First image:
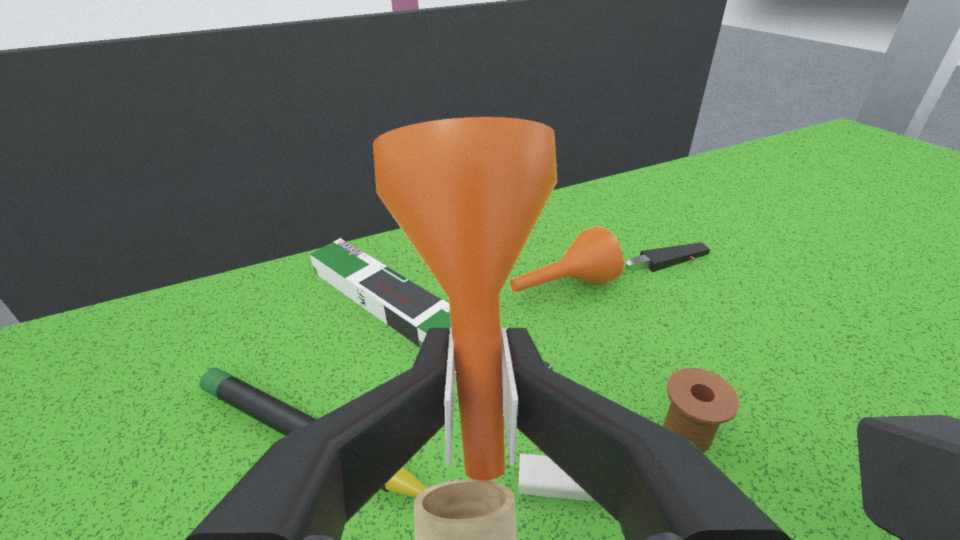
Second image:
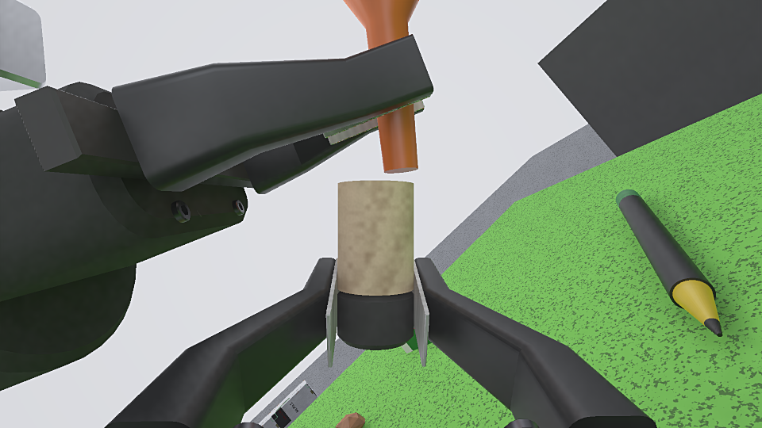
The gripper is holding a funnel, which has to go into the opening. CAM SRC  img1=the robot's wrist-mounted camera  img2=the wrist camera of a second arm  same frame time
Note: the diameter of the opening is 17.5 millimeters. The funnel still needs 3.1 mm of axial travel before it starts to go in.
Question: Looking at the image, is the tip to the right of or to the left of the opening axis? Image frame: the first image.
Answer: right
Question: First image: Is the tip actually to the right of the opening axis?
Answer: yes
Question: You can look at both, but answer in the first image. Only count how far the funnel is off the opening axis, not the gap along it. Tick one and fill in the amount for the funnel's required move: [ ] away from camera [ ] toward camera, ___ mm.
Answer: Toward camera, 6.6 mm
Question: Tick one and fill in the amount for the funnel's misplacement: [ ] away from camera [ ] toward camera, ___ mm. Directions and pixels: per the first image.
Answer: Away from camera, 6.6 mm
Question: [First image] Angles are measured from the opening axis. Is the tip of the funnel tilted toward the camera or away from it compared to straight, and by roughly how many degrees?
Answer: Away from the camera, 6°
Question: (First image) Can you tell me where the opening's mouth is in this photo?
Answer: (464, 499)
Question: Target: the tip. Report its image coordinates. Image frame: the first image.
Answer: (485, 470)
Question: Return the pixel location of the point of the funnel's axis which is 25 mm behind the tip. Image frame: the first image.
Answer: (478, 359)
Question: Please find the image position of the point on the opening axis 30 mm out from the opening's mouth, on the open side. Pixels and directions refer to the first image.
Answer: (457, 353)
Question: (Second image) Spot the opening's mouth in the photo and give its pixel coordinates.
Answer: (375, 183)
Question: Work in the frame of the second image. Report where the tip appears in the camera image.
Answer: (401, 170)
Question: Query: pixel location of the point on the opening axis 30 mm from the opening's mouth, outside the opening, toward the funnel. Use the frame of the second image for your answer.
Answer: (376, 75)
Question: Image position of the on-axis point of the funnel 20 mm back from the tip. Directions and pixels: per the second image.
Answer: (393, 95)
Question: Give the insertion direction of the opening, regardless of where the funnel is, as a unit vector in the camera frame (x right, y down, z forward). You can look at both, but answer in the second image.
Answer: [0.00, 1.00, -0.02]
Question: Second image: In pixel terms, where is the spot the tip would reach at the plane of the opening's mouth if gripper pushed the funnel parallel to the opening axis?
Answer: (401, 182)
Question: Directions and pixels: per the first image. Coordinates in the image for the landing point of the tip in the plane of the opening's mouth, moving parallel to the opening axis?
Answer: (485, 484)
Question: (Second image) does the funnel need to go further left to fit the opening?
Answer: yes
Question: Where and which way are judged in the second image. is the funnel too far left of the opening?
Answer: no
